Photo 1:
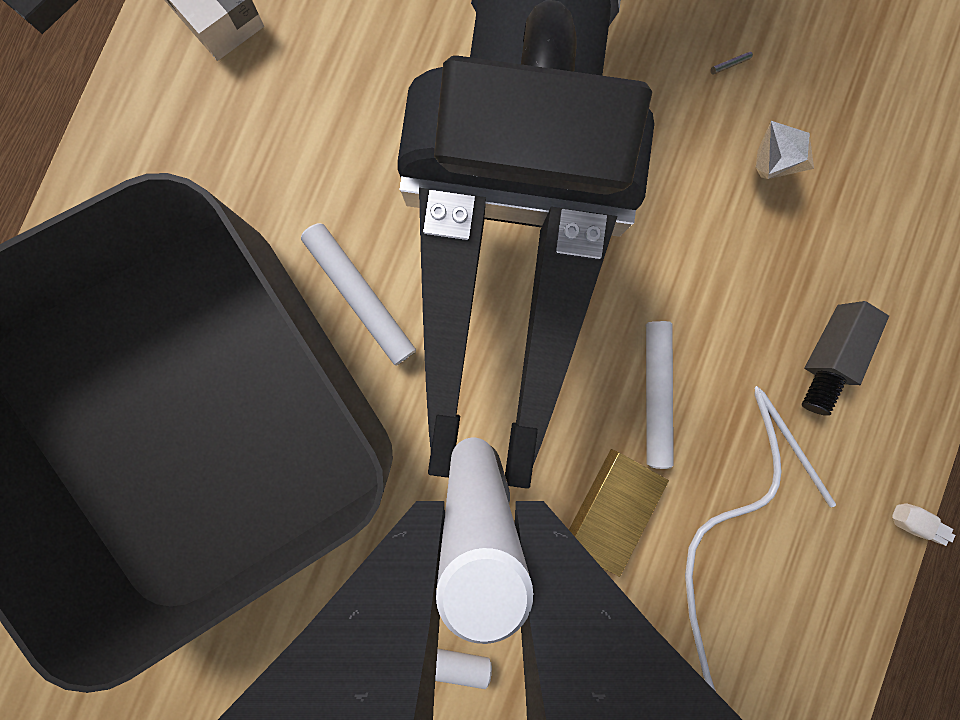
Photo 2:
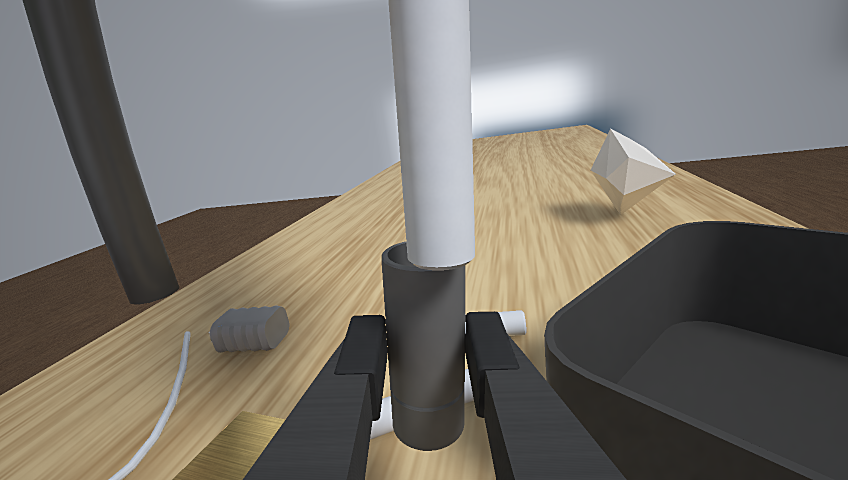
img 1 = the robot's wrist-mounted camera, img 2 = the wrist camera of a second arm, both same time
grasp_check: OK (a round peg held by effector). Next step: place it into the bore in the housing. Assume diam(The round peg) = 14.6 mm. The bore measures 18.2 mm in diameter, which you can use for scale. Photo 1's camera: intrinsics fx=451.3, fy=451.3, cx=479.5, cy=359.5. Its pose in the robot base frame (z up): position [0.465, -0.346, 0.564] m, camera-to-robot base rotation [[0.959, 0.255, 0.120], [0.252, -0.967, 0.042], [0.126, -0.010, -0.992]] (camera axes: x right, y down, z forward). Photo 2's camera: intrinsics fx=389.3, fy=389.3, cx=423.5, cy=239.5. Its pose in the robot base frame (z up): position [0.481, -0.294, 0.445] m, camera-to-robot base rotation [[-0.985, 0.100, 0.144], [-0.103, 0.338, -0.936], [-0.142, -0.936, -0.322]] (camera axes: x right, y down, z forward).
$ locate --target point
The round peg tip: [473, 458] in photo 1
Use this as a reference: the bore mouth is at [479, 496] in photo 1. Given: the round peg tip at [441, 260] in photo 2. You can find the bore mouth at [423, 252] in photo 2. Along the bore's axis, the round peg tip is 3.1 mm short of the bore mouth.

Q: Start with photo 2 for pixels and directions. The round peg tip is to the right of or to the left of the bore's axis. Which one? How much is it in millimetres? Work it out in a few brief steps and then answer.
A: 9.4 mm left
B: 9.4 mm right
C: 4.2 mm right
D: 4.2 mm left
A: Tip at [441, 260], bore at [423, 252]
Gap along the axis ≈ 3.1 mm
Pushed straight in, it lands at [441, 273]
Its miss has a component of 17.7 px right
Scale that way ≈ 4.23 px/mm
Offset = 17.7 / 4.23 = 4.2 mm
=> C
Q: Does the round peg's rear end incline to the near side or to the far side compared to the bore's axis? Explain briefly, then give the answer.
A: If it were straight, the round peg would be seen about 68° from end-on
It's seen about 71° from end-on
Its rear end leans 71 - 68 = 3° to the far side, so its tip points to the near side
=> Far side
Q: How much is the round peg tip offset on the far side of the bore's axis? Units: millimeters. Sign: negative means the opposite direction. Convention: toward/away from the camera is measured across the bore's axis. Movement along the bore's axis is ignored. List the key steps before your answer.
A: Photo 2: tip at [441, 260], bore at [423, 252]
Photo 1: tip at [473, 458], bore at [479, 496]
Let g be the gap along the axis, d the offset away from photo 2's camera, and s the offset to the right in photo 2
s ≈ 4.2 mm
In photo 2 it looks -1.8 mm out along the axis: 0.93 g + 0.36 d - 0.01 s = -1.8
In photo 1 it looks -12.3 mm out along the axis: 0.26 g + 0.95 d - 0.2 s = -12.3
Solving: g = 3.1 mm, d = -12.9 mm
=> -12.9
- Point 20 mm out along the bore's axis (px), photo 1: [479, 515]
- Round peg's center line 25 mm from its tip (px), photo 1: [474, 480]
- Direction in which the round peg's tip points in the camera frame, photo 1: [-0.04, -0.03, 1.00]
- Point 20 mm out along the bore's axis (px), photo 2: [421, 173]
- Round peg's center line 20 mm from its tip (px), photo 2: [436, 167]
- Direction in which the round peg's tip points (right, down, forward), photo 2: [0.06, 0.96, 0.27]
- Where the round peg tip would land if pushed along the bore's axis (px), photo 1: [473, 456]
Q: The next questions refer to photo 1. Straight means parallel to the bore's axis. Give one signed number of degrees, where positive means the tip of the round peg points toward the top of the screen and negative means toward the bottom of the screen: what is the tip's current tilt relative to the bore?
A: 3
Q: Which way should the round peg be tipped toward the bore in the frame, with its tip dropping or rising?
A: dropping
